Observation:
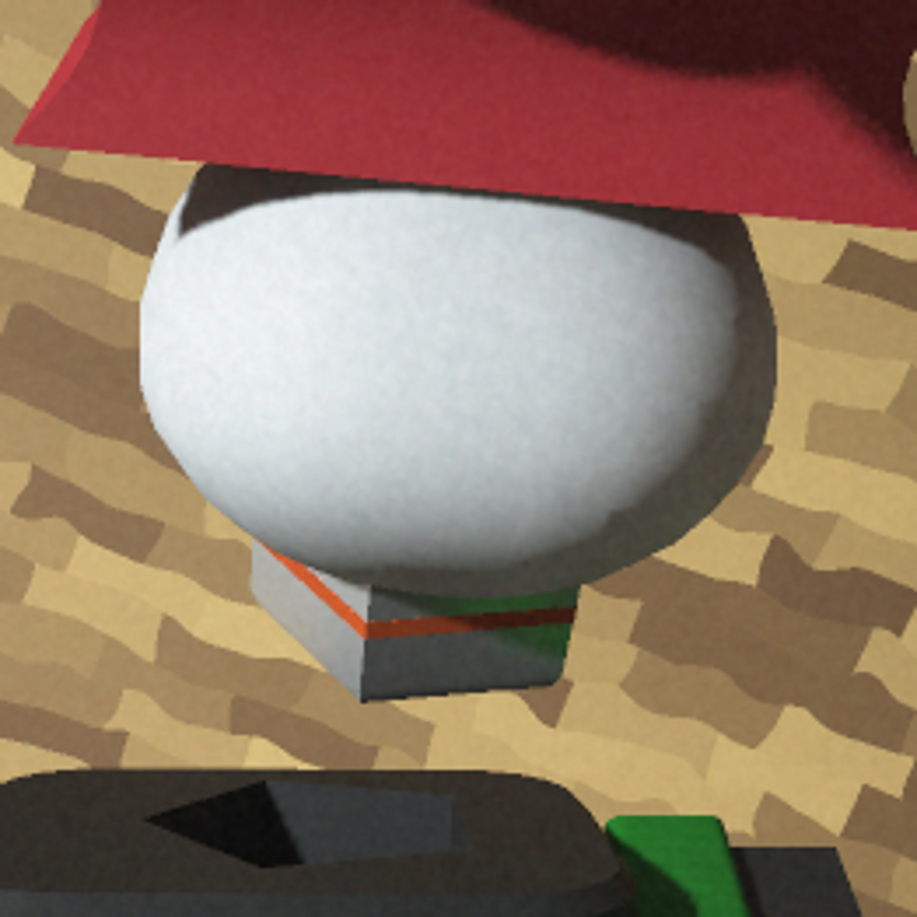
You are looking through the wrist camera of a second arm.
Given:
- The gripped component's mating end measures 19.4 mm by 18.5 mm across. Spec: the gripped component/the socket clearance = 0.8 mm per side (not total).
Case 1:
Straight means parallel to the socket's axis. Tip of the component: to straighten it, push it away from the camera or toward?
Toward

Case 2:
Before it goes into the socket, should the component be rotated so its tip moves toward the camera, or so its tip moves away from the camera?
It should be rotated so its tip moves toward the camera.

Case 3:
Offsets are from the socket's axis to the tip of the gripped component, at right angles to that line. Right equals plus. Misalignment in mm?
5.9 mm

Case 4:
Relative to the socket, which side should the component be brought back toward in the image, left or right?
Left

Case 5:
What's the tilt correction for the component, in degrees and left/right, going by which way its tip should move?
4° right

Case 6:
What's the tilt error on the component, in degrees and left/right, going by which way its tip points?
4° left

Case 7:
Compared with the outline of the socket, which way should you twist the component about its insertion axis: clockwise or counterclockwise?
Twist it counterclockwise.

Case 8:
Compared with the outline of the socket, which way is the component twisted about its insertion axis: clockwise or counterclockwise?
It's twisted clockwise.
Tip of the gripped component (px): (419, 620)
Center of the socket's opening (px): (318, 820)
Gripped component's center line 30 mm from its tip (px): (492, 51)
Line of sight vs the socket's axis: 75°
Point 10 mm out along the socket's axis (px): (320, 658)
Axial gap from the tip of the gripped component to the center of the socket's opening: 12.3 mm
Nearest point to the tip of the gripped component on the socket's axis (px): (320, 619)
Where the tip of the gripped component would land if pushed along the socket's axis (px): (412, 820)
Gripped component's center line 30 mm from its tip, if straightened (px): (439, 35)
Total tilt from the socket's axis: 24°
